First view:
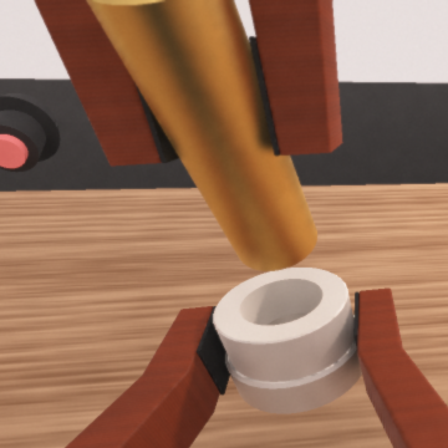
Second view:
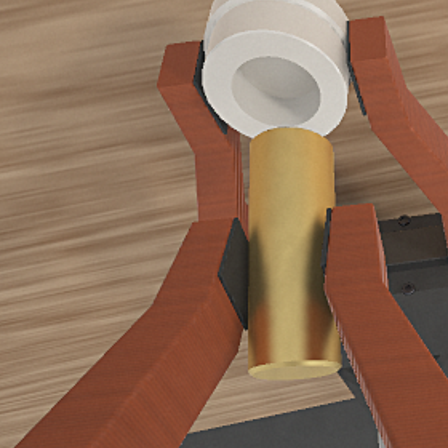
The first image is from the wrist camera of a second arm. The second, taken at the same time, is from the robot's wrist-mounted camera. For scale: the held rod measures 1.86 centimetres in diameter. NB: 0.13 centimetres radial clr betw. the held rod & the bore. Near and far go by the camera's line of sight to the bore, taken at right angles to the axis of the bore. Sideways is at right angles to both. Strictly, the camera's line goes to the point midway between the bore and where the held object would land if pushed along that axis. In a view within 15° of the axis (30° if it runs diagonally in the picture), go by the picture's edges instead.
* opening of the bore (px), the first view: [281, 300]
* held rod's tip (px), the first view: [278, 243]
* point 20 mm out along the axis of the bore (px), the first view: [258, 230]
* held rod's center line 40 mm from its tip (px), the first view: [195, 66]
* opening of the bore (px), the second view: [277, 93]
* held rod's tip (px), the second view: [292, 146]
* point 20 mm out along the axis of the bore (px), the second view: [269, 149]
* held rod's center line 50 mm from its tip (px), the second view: [295, 357]
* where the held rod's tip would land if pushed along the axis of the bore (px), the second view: [296, 99]
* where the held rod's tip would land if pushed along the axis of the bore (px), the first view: [297, 303]
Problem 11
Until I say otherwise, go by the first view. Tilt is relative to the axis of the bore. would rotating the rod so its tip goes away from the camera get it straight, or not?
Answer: no
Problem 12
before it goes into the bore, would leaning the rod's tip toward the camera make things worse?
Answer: no
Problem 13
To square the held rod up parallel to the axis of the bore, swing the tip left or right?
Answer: left
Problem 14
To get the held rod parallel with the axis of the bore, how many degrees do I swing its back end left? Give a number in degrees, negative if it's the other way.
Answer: -6.4
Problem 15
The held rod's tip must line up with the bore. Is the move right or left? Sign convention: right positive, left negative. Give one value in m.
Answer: -0.0033
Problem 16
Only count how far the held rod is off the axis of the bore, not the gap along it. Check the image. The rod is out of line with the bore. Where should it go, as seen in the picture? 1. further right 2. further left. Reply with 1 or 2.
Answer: 2
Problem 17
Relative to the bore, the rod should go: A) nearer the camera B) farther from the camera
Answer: B
